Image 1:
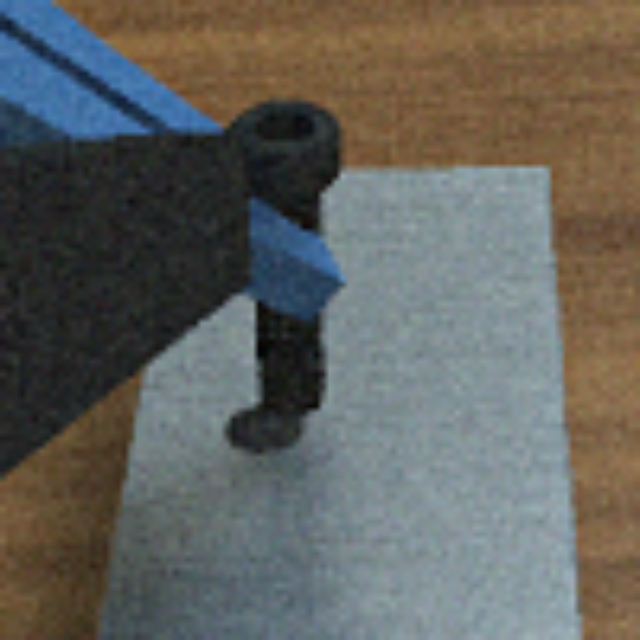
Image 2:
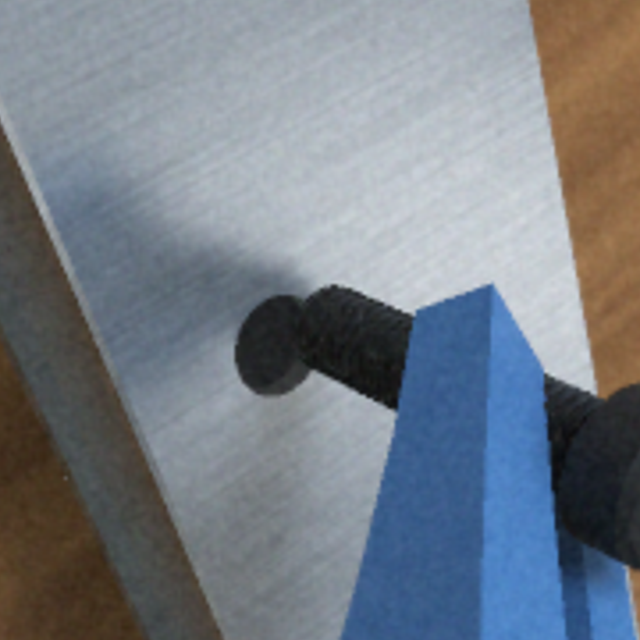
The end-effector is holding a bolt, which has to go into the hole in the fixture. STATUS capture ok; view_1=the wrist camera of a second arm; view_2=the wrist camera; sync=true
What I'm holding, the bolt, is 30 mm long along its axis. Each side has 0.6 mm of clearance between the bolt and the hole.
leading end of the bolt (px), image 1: x=292, y=398
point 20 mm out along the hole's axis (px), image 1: x=255, y=246
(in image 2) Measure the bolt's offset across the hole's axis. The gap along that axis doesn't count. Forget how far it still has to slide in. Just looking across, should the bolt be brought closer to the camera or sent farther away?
closer
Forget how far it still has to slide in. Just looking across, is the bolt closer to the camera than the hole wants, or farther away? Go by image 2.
farther away
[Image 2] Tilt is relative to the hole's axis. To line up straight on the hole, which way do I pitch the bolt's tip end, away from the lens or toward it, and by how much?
Away from the lens, 3°
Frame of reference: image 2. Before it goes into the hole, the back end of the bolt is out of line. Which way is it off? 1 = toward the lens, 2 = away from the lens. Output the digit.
2
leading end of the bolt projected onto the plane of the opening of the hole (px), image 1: x=293, y=420
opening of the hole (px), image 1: x=264, y=427
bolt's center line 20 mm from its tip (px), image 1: x=287, y=222
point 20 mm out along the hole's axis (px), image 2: x=476, y=437
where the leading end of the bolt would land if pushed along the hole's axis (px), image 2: x=303, y=317
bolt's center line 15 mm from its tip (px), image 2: x=481, y=399
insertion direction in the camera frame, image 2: [-0.61, -0.36, 0.71]
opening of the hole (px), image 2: x=279, y=346
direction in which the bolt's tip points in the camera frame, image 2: [-0.63, -0.39, 0.67]
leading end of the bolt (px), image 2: x=325, y=326
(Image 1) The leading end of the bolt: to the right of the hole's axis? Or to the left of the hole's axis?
right
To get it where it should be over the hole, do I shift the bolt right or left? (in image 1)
left
